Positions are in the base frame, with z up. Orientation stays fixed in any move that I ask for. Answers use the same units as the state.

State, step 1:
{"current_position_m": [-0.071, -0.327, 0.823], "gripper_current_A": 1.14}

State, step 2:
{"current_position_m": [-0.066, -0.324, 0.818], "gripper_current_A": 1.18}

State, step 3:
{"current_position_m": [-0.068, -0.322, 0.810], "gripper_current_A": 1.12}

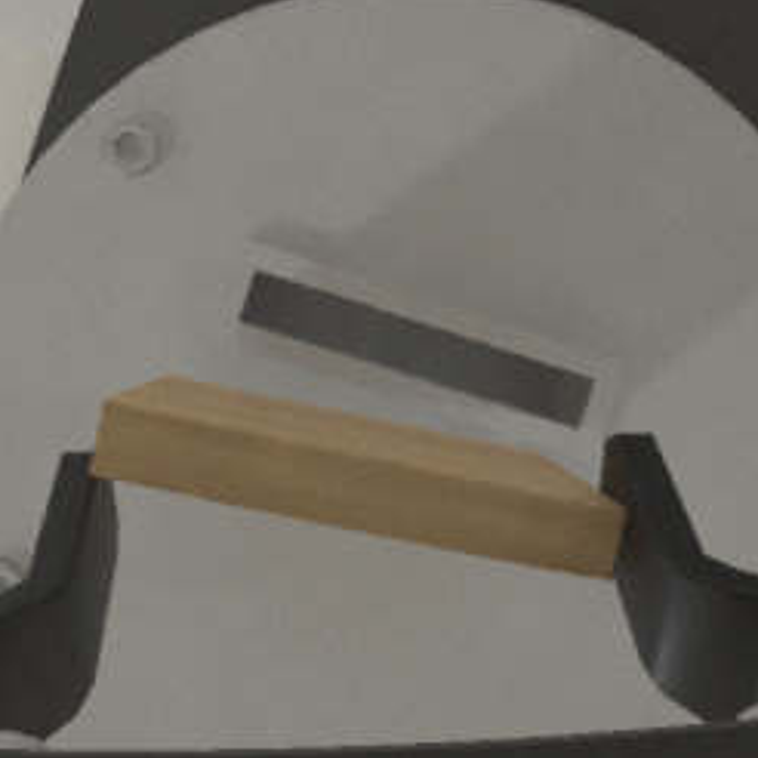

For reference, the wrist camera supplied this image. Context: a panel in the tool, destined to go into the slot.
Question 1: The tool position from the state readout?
[-0.068, -0.322, 0.810]
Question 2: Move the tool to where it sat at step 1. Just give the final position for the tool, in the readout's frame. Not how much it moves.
[-0.071, -0.327, 0.823]
